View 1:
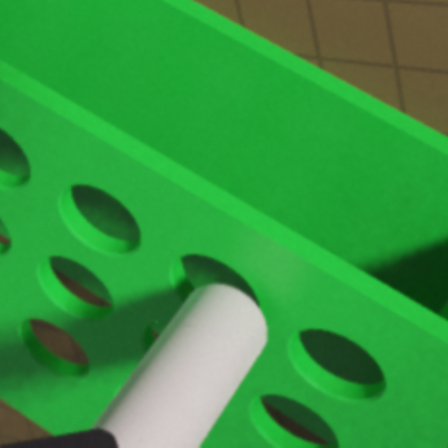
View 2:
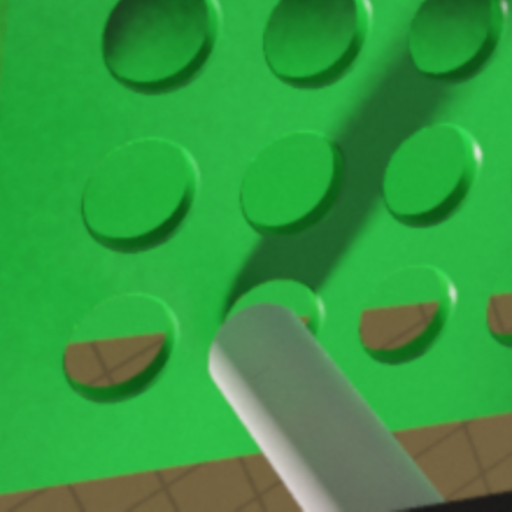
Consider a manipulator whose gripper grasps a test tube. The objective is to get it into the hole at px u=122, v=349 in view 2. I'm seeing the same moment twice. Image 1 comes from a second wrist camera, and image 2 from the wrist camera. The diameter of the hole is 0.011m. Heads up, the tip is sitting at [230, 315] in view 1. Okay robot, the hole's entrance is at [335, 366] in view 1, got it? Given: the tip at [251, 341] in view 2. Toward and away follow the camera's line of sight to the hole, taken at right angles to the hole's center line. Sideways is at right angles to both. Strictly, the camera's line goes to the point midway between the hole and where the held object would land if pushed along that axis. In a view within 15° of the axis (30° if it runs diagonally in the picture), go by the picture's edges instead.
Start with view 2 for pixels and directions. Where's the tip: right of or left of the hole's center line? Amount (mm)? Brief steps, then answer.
Tip at [251, 341], hole at [122, 349]
Gap along the axis ≈ 1.7 mm
Pushed straight in, it lands at [244, 333]
Its miss has a component of 108.1 px right
Scale that way ≈ 10.64 px/mm
Offset = 108.1 / 10.64 = 10.2 mm
Final answer: right, 10.2 mm
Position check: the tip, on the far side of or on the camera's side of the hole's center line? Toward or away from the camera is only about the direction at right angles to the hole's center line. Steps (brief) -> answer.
View 2: tip at [251, 341], hole at [122, 349]
View 1: tip at [230, 315], hole at [335, 366]
Let g be the gap along the axis, d the offset away from view 2's camera, and s the offset to the right in view 2
s ≈ 10.2 mm
In view 2 it looks 6.7 mm out along the axis: 0.6 g + 0.8 d - 0.04 s = 6.7
In view 1 it looks 0.9 mm out along the axis: 0.81 g - 0.49 d + 0.32 s = 0.9
Solving: g = 1.7 mm, d = 7.6 mm
Final answer: far side
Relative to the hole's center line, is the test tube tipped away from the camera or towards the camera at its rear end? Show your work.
If it were straight, the test tube would be seen about 40° from end-on
It's seen about 46° from end-on
Its rear end leans 46 - 40 = 6° away from the camera, so its tip points towards the camera
Final answer: away
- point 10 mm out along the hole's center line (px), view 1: [302, 433]
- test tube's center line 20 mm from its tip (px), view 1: [148, 432]
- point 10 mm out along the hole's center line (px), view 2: [159, 405]
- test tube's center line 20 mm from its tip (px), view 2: [350, 475]
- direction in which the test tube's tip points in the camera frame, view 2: [-0.49, -0.39, 0.78]
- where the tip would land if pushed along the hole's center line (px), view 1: [235, 305]
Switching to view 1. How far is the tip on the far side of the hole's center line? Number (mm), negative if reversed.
-0.2
